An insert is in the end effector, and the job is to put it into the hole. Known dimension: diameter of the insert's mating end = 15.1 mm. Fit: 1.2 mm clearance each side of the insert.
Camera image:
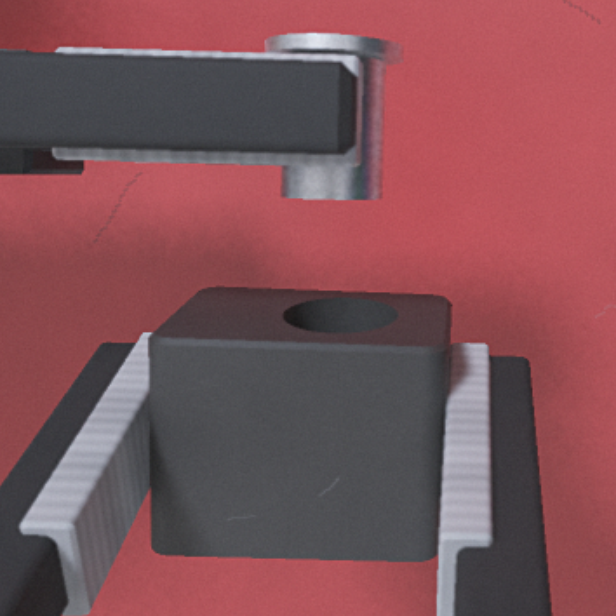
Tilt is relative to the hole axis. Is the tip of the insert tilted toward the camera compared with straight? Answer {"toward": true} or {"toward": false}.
{"toward": true}
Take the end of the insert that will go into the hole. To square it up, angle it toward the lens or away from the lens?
Away from the lens
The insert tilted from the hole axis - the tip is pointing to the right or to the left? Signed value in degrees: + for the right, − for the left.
0
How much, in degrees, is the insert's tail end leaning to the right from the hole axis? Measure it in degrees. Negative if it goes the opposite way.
0
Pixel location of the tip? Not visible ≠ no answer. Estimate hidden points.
(332, 198)
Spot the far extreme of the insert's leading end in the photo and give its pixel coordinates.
(332, 196)
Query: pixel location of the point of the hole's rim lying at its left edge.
(282, 314)
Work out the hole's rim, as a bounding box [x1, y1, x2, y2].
[282, 297, 398, 333]
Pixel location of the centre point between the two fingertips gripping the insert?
(368, 117)
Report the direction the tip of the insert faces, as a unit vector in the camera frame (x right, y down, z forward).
[-0.02, 1.00, 0.00]
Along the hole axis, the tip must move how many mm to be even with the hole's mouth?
18 mm
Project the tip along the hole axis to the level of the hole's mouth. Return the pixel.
(329, 316)
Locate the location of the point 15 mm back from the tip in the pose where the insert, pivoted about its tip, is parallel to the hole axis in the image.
(334, 98)
